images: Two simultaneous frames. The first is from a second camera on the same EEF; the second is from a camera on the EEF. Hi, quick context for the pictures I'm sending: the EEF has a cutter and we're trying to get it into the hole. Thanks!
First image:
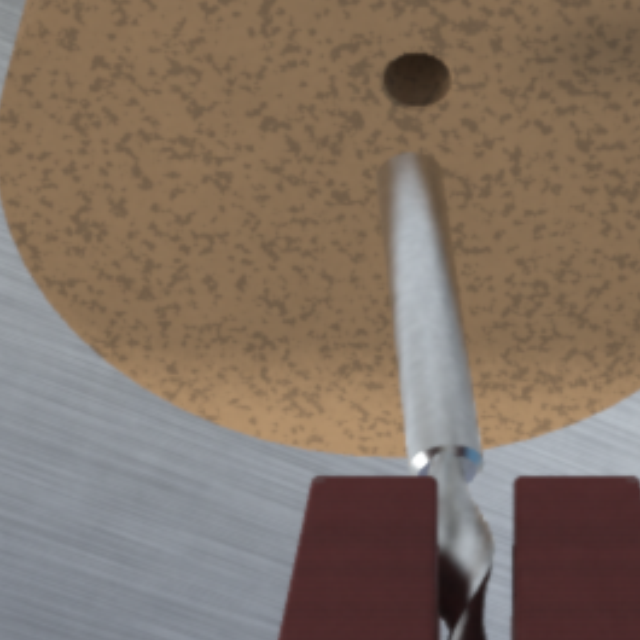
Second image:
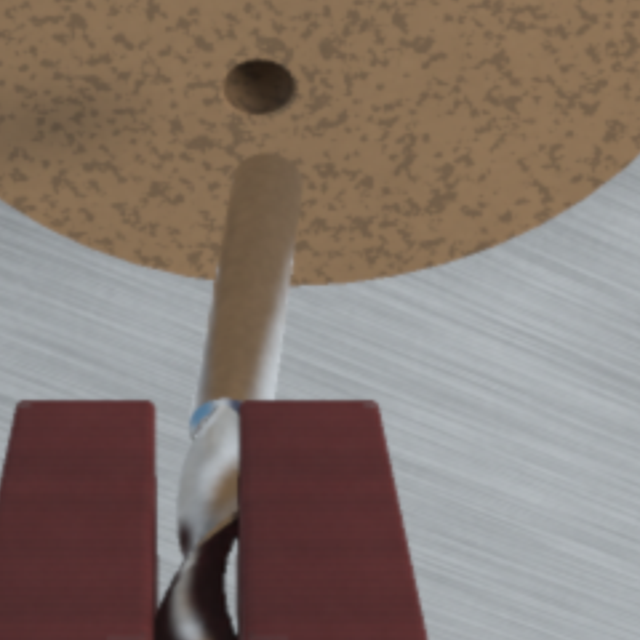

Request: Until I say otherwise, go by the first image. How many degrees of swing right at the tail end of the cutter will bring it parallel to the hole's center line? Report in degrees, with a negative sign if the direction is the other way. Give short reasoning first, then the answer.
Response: Leading end at (408, 170)
30 mm back along its center line: (453, 522)
If it were straight, that would be at (397, 487)
The difference has a component of 58.4 px right
At about 16.34 px/mm, that's 58.4 / 16.34 = 3.6 mm
Its tail end leans asin(3.6 / 30) = 7° that way, so its leading end points left
=> -7
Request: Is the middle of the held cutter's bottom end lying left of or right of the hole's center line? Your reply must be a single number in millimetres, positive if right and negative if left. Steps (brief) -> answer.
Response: Leading end at (408, 170), hole at (417, 81)
Gap along the axis ≈ 9.8 mm
Pushed straight in, it lands at (411, 86)
Its miss has a component of 6.2 px left
Scale that way ≈ 13.51 px/mm
Offset = 6.2 / 13.51 = 0.5 mm
=> -0.5
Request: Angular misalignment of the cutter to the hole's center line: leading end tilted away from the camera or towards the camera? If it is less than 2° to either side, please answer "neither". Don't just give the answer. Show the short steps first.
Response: Leading end at (408, 170)
30 mm back along its center line: (453, 522)
If it were straight, that would be at (397, 487)
The difference has a component of 38.7 px away from the camera
At about 10.93 px/mm, that's 38.7 / 10.93 = 3.5 mm
Its tail end leans asin(3.5 / 30) = 7° that way, so its leading end points towards the camera
=> Towards
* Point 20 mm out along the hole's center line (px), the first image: (411, 262)
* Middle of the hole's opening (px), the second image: (258, 89)
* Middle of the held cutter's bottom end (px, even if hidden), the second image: (268, 178)
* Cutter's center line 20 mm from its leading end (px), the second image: (238, 367)
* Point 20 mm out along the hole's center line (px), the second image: (264, 290)
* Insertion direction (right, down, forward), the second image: [0.00, -0.66, 0.75]
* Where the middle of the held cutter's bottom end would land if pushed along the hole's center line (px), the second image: (265, 84)
